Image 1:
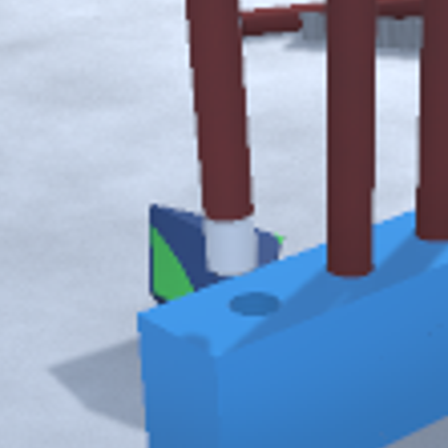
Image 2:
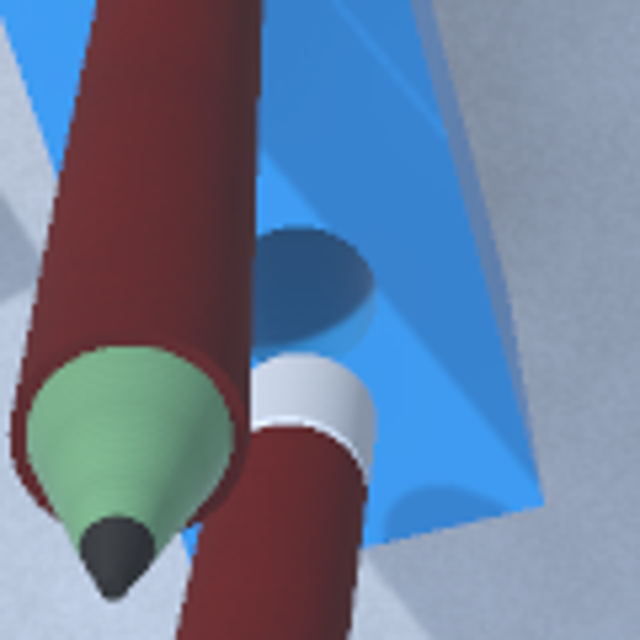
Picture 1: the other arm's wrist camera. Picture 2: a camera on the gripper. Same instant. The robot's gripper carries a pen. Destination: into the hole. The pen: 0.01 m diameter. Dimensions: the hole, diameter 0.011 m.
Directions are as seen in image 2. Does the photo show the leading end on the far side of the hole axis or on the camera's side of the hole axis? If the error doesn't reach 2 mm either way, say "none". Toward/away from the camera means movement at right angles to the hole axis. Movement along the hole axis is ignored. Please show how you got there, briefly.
Image 2: leading end at (302, 414), hole at (296, 299)
Image 1: leading end at (232, 269), hole at (254, 304)
Let g be the gap along the axis, d the offset away from image 2's camera, and s the offset to the right in image 2
s ≈ 0.4 mm
In image 2 it looks 7.9 mm out along the axis: 0.39 g + 0.92 d = 7.9
In image 1 it looks 7.1 mm out along the axis: 0.9 g - 0.18 d - 0.41 s = 7.1
Solving: g = 9.0 mm, d = 4.8 mm
Answer: Far side
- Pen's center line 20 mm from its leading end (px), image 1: (225, 173)
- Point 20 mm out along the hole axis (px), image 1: (251, 214)
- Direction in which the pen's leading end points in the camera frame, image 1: [0.04, 0.87, 0.50]
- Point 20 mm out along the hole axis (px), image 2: (297, 420)
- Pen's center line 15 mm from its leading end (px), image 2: (284, 515)
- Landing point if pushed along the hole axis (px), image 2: (302, 360)
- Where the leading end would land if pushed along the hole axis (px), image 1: (234, 309)

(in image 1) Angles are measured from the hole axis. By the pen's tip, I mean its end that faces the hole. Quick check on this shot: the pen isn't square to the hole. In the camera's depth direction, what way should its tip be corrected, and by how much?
Away from the camera, 4°

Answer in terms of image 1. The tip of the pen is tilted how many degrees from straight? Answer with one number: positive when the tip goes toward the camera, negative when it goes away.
+4°
